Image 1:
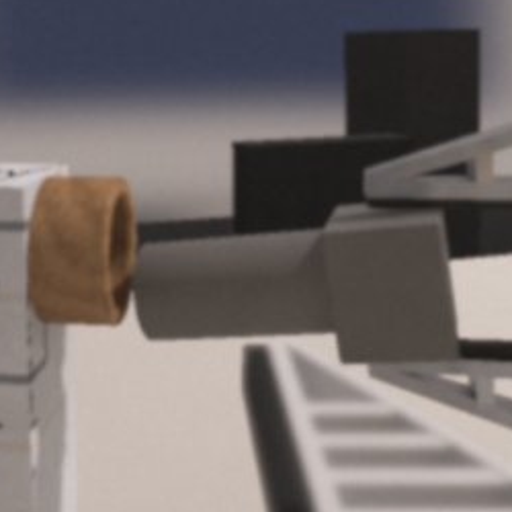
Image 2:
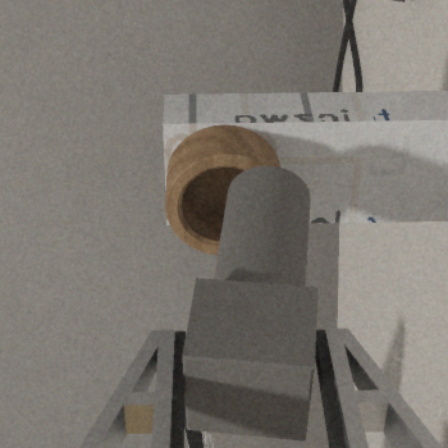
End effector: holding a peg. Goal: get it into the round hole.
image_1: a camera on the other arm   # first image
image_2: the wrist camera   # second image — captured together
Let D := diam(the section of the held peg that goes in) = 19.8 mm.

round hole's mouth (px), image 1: (121, 250)
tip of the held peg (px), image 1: (150, 292)
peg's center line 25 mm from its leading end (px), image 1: (268, 284)
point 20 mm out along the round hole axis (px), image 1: (221, 252)
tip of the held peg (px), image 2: (268, 198)
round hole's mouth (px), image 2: (225, 207)
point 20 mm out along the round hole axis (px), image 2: (228, 256)
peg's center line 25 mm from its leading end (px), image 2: (260, 273)
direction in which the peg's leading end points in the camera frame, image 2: [0.12, -0.72, 0.69]
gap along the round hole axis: 4.6 mm
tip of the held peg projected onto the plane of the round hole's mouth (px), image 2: (267, 187)
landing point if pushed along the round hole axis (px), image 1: (128, 291)

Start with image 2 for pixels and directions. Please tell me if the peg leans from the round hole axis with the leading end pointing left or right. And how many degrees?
9° right

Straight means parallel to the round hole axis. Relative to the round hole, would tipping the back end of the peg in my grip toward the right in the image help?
Yes

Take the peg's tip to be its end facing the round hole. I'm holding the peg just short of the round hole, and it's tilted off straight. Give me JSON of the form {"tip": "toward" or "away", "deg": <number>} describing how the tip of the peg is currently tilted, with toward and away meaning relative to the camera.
{"tip": "toward", "deg": 8}

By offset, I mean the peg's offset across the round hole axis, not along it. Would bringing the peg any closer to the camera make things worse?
Yes

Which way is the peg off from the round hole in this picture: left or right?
right

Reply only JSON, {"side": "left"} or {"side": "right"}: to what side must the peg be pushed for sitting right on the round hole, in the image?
{"side": "left"}
